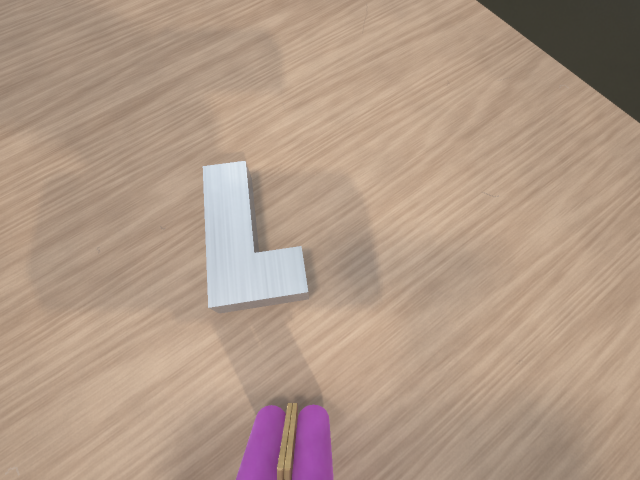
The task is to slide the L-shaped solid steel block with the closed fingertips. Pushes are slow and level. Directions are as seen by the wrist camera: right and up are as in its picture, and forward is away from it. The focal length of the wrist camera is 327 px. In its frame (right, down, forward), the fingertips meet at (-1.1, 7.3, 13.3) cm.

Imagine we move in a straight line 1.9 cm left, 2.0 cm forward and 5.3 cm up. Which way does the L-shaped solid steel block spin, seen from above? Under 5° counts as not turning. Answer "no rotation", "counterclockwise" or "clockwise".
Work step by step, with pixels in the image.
The push goes from (292, 419) to (256, 283).
In the image, it goes mostly up.
The center of mass is at (244, 244).
The push's line passes through the center of mass.
Pushing up, through the center of mass, slides it with almost no turn.
Answer: no rotation
